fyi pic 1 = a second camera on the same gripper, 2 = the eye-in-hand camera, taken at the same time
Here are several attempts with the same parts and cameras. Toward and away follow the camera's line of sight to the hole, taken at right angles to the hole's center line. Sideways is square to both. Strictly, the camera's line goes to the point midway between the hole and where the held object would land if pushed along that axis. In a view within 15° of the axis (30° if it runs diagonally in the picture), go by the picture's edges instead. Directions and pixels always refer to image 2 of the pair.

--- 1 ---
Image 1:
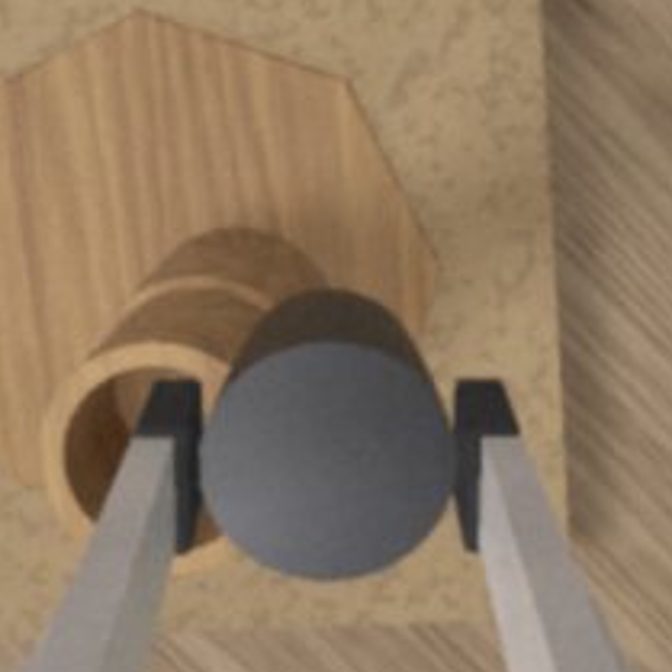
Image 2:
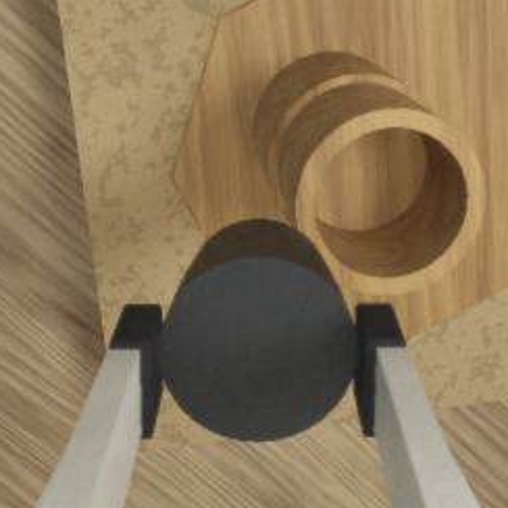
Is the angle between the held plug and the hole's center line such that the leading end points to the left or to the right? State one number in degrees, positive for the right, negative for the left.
5

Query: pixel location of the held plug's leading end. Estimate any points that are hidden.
(258, 285)

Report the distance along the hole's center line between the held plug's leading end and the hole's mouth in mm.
2 mm

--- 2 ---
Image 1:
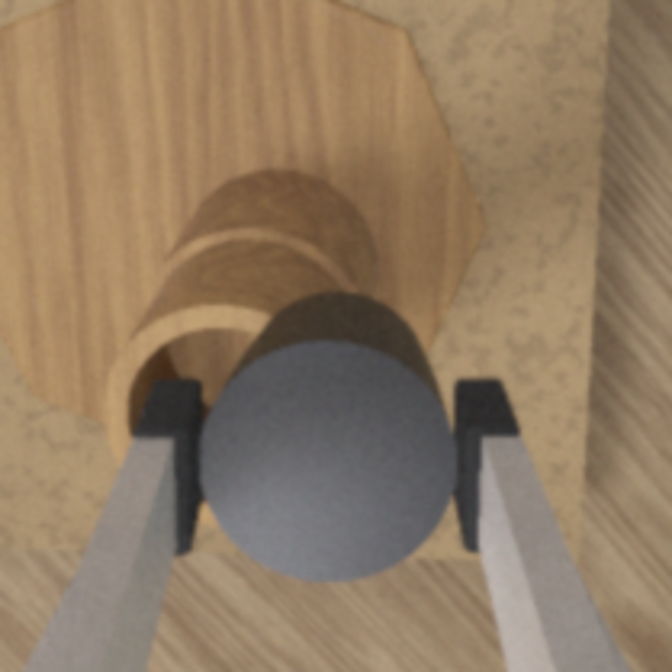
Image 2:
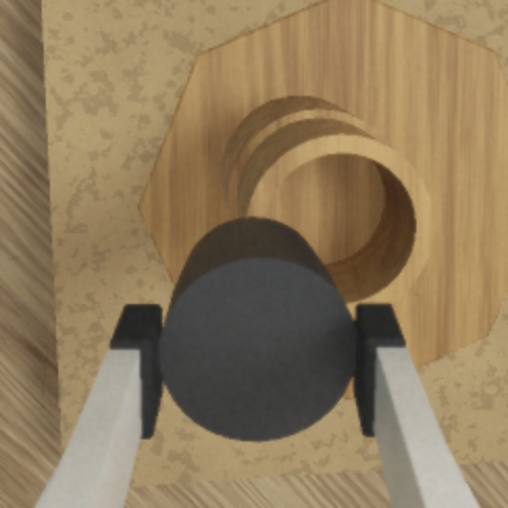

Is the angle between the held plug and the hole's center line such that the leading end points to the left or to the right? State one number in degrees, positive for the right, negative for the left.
4

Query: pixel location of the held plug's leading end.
(252, 283)

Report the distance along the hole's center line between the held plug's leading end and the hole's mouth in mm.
4 mm

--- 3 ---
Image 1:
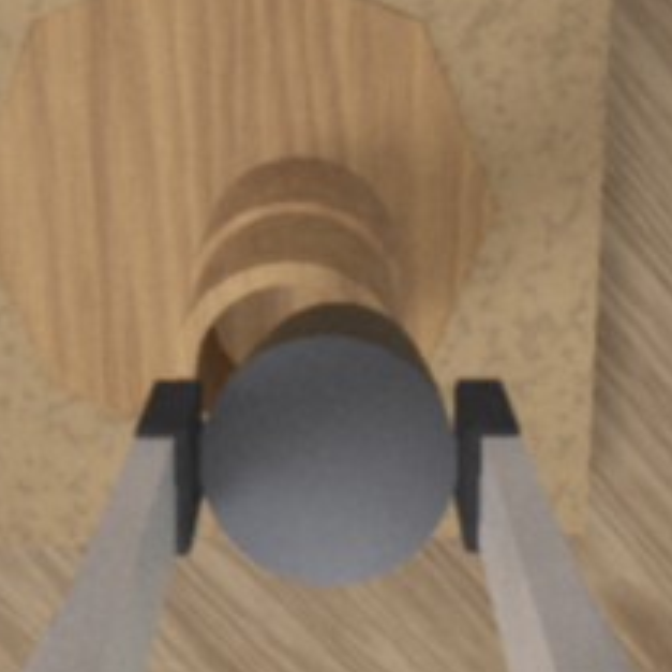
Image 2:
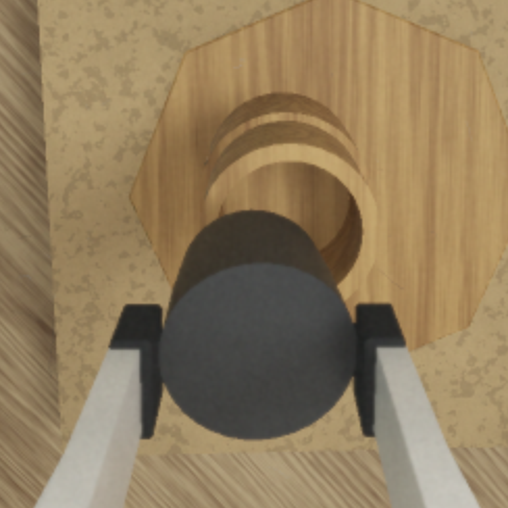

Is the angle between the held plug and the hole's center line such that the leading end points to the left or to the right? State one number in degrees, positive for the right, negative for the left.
-3

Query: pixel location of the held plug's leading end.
(251, 275)

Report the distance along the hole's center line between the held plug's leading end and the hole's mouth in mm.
16 mm

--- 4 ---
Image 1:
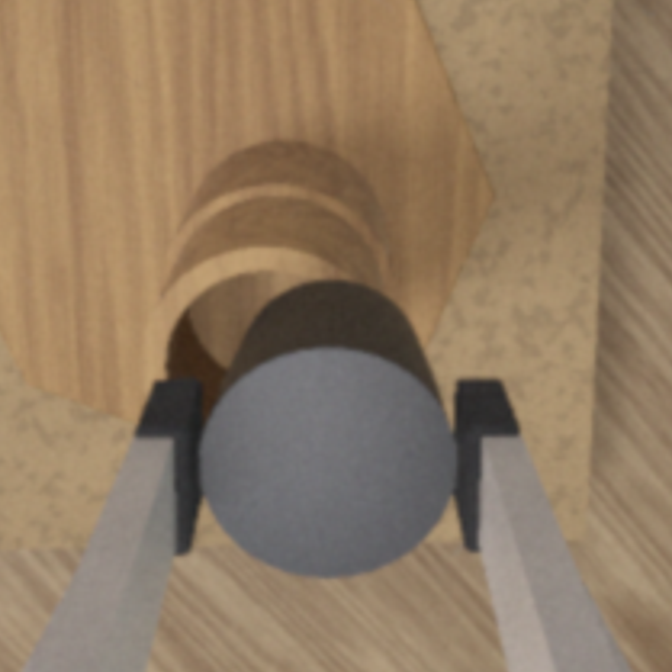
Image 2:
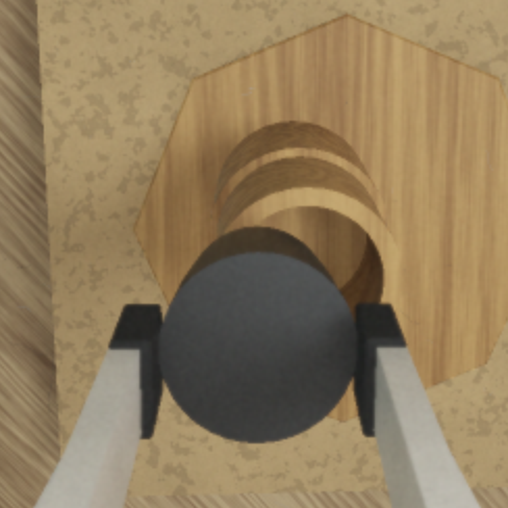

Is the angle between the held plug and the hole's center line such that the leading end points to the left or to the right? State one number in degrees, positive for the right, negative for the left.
-1

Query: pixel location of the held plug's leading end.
(257, 294)

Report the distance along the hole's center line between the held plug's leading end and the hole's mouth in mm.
3 mm
